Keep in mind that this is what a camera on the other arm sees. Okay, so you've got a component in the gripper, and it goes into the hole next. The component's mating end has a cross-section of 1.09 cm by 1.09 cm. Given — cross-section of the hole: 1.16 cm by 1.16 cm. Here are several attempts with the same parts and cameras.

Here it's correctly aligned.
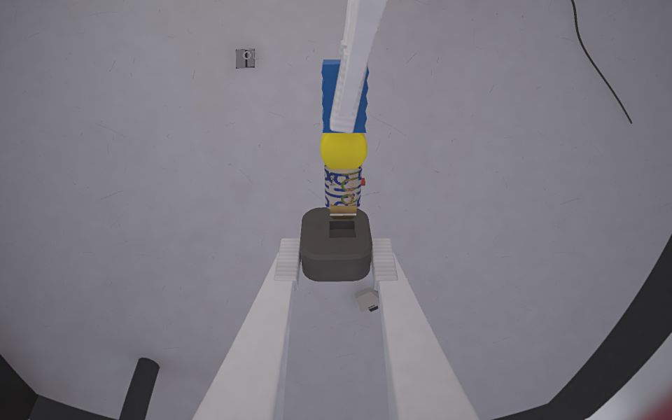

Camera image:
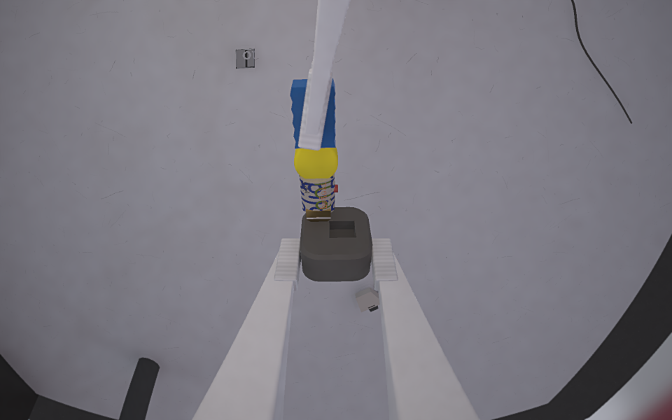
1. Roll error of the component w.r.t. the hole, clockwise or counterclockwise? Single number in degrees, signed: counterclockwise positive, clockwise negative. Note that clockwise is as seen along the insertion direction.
0
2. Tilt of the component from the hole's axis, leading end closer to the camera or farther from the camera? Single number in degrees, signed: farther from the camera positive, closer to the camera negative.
6
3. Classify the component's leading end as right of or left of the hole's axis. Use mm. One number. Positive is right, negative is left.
-10.7
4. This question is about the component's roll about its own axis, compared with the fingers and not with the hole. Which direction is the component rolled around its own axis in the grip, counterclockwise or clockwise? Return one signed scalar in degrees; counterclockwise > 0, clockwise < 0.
0
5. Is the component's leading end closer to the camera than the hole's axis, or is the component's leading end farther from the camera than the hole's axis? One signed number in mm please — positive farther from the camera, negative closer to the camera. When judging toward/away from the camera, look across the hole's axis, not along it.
8.2
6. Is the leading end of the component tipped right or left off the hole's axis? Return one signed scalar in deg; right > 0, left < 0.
0
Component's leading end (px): (319, 215)
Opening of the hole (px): (342, 228)
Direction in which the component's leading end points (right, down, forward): [0.00, 0.72, 0.69]

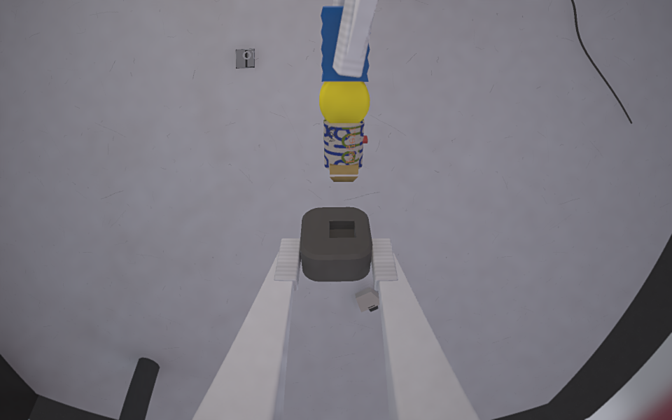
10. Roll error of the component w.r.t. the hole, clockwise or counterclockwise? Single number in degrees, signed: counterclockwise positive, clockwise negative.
0
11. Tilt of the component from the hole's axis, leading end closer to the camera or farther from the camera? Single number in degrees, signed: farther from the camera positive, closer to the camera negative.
0
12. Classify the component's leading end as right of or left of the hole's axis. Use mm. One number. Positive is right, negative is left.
0.0
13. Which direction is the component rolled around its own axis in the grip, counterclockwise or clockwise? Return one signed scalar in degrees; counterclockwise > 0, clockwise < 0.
-10
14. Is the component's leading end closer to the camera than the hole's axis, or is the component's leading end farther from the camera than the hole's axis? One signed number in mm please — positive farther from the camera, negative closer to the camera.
0.1
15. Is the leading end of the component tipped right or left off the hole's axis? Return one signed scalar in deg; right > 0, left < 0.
0
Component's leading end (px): (343, 176)
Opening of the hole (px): (342, 228)
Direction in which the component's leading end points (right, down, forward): [0.00, 0.79, 0.62]

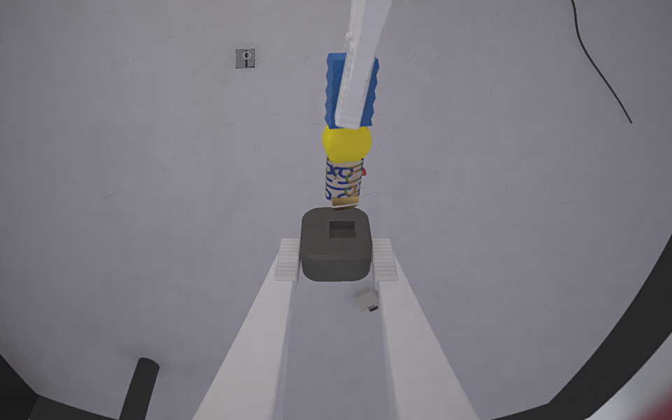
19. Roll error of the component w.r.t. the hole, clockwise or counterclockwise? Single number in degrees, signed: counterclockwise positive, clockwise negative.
13
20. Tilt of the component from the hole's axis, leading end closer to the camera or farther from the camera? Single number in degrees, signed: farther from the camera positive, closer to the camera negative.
6
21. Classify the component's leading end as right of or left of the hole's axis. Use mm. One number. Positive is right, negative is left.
-0.5
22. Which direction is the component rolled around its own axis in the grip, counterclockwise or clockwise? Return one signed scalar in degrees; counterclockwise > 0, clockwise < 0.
13
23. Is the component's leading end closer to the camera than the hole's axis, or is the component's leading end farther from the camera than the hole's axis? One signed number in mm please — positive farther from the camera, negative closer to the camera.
2.9
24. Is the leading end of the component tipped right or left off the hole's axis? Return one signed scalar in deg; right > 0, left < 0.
-3
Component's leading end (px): (341, 203)
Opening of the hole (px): (342, 228)
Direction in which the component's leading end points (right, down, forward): [-0.05, 0.72, 0.70]

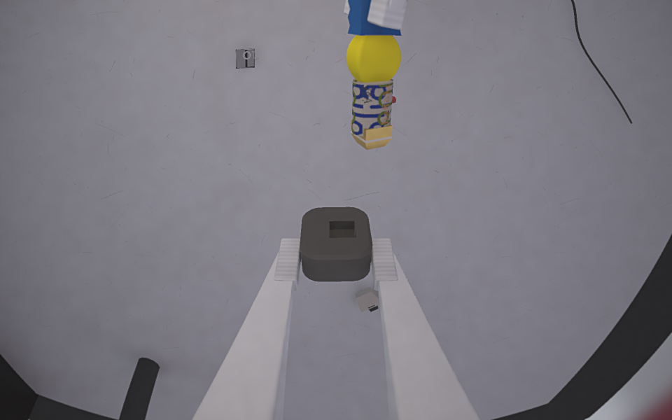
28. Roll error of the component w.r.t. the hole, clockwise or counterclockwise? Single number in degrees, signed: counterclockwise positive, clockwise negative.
25
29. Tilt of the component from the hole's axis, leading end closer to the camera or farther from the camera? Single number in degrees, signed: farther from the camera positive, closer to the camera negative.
-3
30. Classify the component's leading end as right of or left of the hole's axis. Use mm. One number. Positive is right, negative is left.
10.1
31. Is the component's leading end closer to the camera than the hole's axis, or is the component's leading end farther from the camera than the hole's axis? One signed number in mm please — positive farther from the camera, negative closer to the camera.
-1.9
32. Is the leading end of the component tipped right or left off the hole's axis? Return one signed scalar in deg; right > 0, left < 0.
0
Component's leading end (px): (370, 144)
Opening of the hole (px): (342, 228)
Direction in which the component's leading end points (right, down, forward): [0.00, 0.82, 0.57]

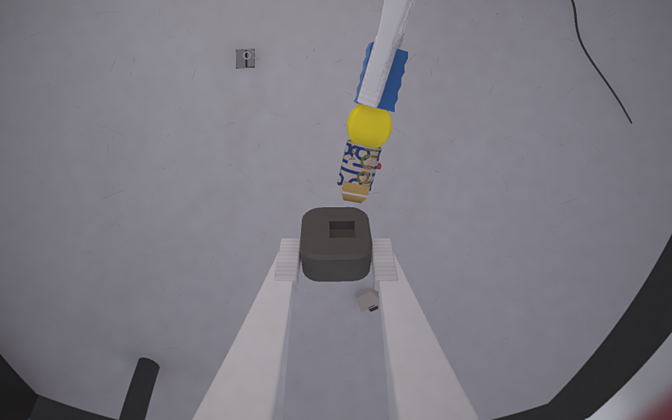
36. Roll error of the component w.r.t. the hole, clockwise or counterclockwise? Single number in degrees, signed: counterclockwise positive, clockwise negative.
2
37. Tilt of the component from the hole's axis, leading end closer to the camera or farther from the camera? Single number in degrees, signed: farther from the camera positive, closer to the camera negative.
-17
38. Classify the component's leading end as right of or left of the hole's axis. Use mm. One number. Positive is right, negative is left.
3.5
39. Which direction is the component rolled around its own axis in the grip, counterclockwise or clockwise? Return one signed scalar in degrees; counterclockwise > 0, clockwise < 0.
18
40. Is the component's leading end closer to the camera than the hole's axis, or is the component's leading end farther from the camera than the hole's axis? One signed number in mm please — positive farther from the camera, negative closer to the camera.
3.3
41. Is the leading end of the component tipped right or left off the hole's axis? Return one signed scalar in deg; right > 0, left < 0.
-12
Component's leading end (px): (351, 198)
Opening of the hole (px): (342, 228)
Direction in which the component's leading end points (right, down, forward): [-0.22, 0.91, 0.36]

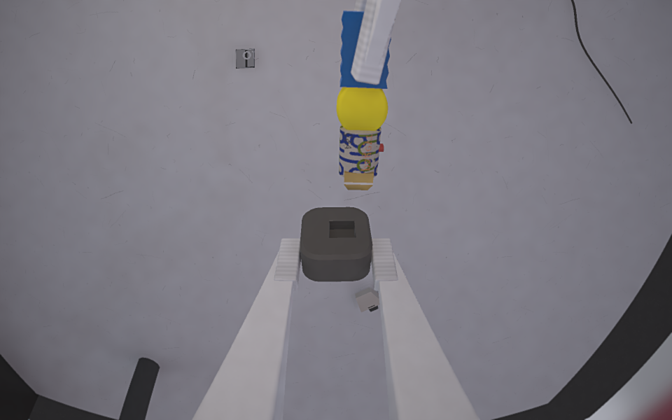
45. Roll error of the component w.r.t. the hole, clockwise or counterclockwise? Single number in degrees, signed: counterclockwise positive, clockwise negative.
-2
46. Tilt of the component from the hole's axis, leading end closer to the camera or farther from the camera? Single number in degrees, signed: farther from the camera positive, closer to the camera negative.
-2
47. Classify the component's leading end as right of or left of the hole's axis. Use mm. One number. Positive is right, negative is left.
5.7
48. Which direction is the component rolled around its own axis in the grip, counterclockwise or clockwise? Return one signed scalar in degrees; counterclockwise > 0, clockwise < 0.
-7
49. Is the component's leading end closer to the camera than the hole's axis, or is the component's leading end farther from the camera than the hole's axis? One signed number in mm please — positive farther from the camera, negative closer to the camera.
-3.3
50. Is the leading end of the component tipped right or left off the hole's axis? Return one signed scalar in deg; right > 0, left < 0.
-1
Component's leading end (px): (357, 184)
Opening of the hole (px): (342, 228)
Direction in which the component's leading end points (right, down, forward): [-0.02, 0.80, 0.59]
